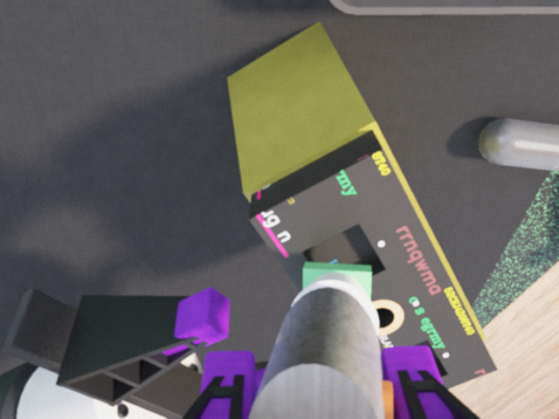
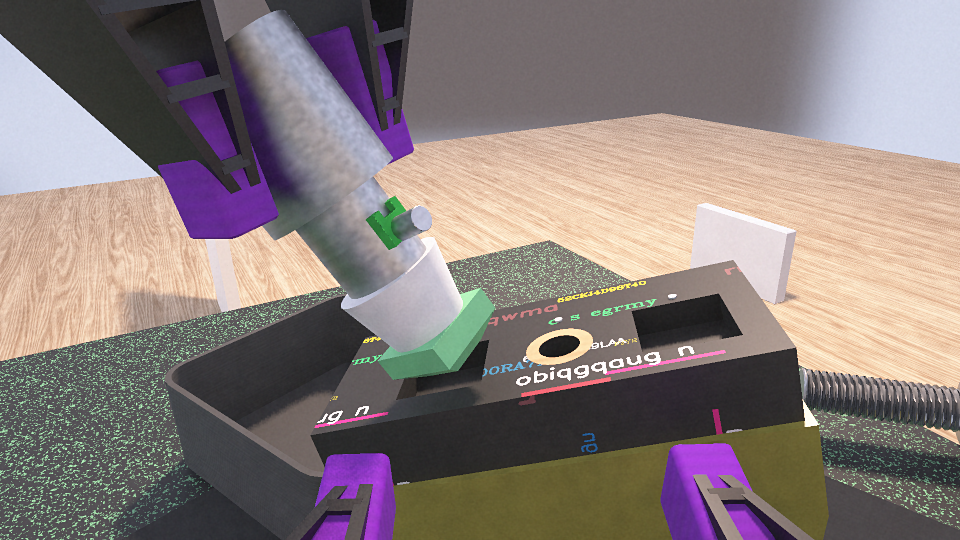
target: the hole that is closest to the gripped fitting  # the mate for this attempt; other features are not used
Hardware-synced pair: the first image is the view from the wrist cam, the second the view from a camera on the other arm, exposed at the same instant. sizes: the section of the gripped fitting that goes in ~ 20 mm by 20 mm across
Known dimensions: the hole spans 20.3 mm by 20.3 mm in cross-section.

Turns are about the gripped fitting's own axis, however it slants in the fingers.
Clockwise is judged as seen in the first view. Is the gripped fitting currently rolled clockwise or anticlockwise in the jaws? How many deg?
Clockwise, 1°

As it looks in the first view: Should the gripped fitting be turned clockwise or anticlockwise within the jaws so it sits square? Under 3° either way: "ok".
ok
